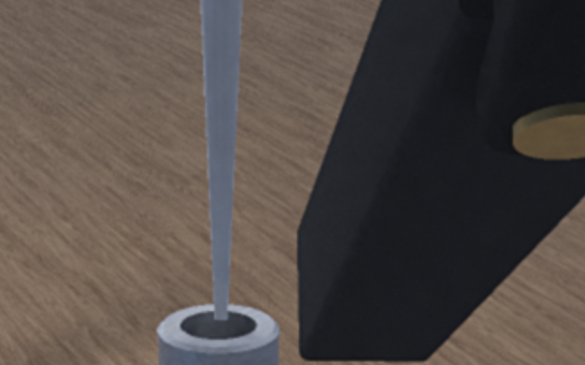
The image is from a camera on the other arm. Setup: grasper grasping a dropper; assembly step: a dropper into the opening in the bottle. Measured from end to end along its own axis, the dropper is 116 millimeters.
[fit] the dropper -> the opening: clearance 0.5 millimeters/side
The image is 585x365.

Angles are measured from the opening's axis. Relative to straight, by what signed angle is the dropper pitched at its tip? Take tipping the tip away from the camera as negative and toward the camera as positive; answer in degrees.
+9°

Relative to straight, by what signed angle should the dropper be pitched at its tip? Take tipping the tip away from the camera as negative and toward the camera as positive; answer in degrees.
-9°

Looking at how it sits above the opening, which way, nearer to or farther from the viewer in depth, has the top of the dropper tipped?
Away from the viewer

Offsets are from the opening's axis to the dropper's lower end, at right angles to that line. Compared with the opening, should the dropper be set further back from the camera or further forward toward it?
Further forward

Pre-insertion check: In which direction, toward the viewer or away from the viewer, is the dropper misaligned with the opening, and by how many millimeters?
Away from the viewer, 0.8 mm

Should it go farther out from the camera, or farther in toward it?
Farther in toward the camera, 0.8 mm.
